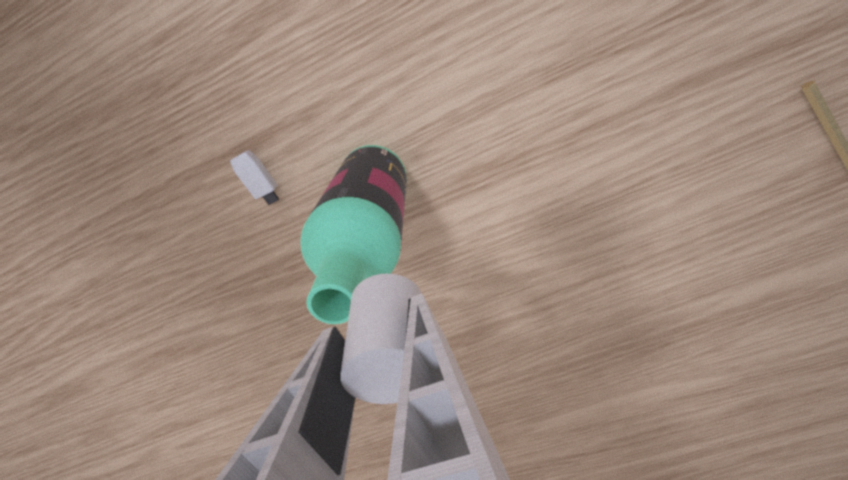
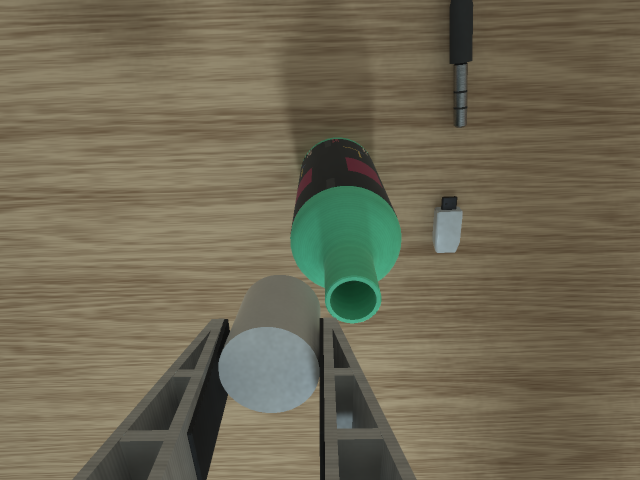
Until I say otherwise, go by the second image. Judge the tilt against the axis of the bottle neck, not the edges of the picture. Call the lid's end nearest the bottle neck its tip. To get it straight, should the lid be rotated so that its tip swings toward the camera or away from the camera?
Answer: Toward the camera
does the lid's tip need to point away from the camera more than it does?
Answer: no
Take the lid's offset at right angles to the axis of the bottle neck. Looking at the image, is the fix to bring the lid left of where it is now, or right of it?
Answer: The fix is to bring it right.
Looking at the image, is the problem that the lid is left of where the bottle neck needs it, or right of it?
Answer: It's left of it.
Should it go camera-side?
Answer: No.
